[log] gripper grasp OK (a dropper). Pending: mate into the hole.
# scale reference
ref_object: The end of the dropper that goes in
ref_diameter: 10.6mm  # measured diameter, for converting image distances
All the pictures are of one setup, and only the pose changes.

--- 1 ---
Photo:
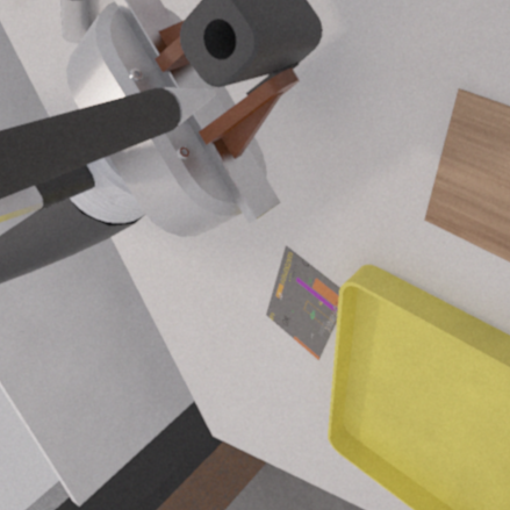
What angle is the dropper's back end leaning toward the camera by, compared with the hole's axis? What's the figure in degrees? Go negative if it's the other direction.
3
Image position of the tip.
(212, 93)
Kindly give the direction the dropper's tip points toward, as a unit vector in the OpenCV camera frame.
[0.42, -0.34, 0.84]
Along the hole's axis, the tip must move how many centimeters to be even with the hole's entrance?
0.90 cm

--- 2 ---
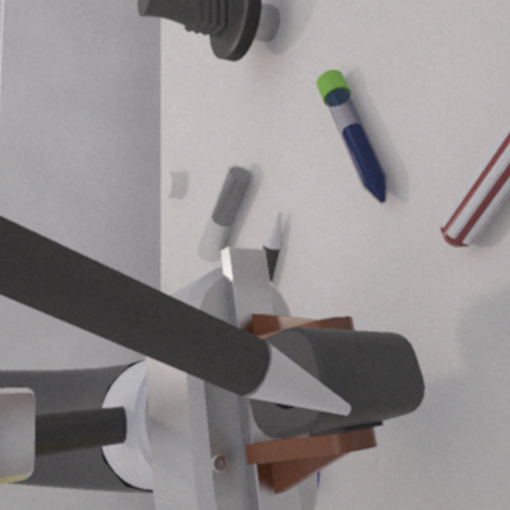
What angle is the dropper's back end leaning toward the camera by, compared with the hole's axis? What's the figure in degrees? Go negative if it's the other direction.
-16
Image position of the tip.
(347, 409)
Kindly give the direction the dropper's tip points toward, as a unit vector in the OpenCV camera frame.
[0.81, 0.47, 0.35]
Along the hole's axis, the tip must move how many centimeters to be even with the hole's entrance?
0.42 cm

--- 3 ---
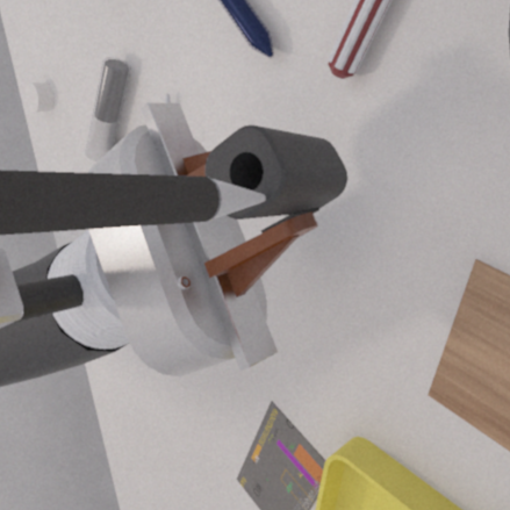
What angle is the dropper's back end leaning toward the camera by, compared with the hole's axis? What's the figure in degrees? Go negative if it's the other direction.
-7
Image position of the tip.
(262, 198)
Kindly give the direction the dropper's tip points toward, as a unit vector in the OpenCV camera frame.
[0.59, -0.02, 0.81]
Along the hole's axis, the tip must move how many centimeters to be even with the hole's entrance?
0.03 cm

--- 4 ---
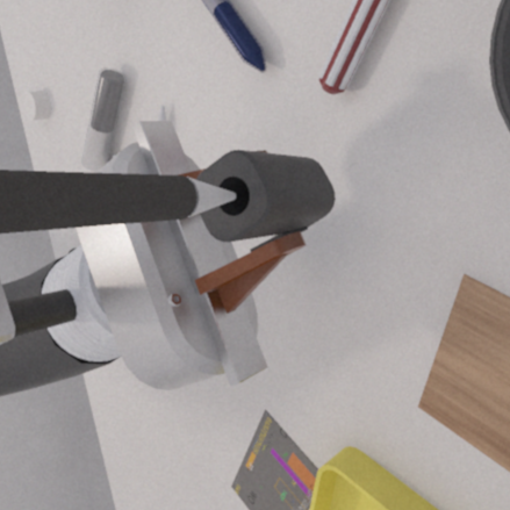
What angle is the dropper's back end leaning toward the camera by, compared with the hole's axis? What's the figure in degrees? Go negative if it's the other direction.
0
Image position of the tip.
(232, 196)
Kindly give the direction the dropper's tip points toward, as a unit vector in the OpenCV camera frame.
[0.48, -0.02, 0.87]
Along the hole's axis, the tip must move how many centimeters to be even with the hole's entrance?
0.02 cm
